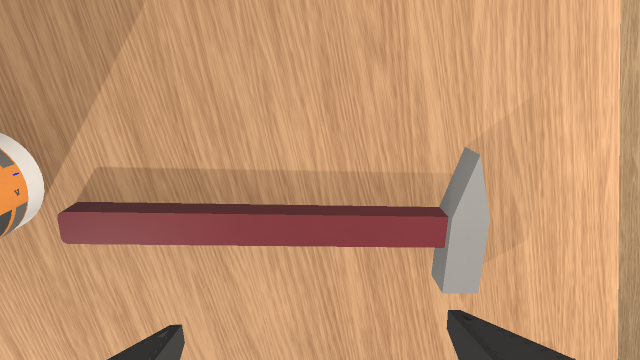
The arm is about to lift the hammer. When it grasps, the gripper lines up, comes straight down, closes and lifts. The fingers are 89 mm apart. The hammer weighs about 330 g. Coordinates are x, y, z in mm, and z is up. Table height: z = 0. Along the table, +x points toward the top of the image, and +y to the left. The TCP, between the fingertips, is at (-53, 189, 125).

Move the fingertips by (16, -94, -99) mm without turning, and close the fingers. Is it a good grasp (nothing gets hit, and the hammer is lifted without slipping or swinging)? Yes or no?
No

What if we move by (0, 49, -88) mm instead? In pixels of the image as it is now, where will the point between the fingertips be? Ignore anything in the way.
(221, 225)

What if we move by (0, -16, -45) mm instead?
(349, 261)

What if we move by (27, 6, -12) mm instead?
(298, 238)

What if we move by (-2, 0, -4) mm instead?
(316, 324)

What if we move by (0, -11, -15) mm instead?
(344, 301)

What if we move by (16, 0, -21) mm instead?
(314, 253)

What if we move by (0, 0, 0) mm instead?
(316, 325)
